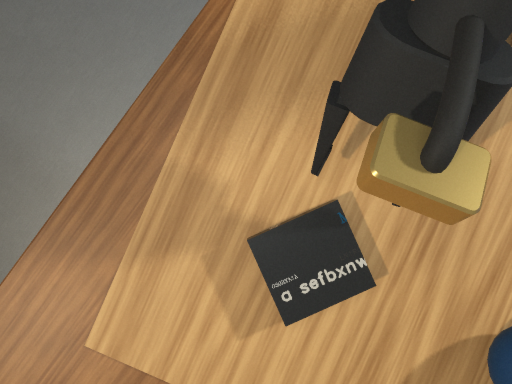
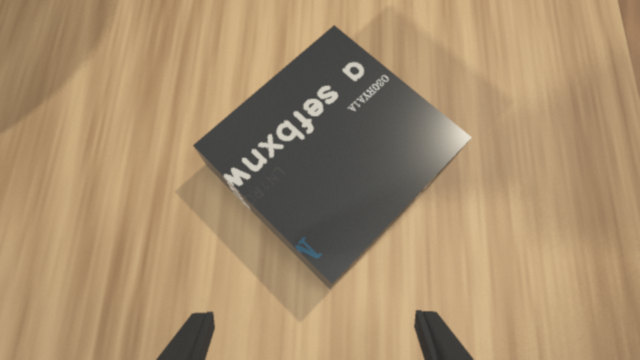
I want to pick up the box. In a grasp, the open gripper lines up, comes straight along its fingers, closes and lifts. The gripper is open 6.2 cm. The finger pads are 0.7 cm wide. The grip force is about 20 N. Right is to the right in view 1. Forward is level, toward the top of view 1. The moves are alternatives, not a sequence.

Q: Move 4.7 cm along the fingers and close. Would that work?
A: No

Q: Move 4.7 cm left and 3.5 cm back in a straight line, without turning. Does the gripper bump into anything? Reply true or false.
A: false
